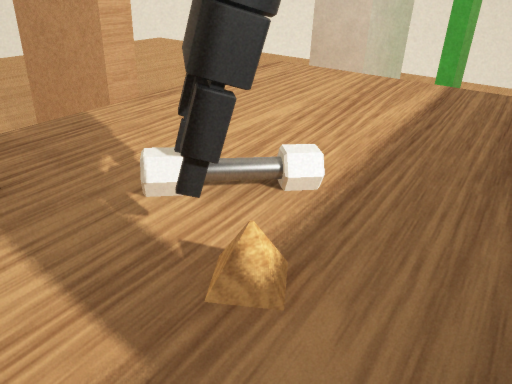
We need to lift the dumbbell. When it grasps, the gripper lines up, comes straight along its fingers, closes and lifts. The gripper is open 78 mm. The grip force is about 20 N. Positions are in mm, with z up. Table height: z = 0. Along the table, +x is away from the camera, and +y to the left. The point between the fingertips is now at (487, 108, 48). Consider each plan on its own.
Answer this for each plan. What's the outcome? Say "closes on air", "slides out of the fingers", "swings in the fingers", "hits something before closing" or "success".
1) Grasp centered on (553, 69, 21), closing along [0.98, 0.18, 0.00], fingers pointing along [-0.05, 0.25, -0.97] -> success
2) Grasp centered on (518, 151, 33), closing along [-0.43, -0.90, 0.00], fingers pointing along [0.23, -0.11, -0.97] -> slides out of the fingers
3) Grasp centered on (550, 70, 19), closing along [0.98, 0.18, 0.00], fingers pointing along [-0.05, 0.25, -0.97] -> success
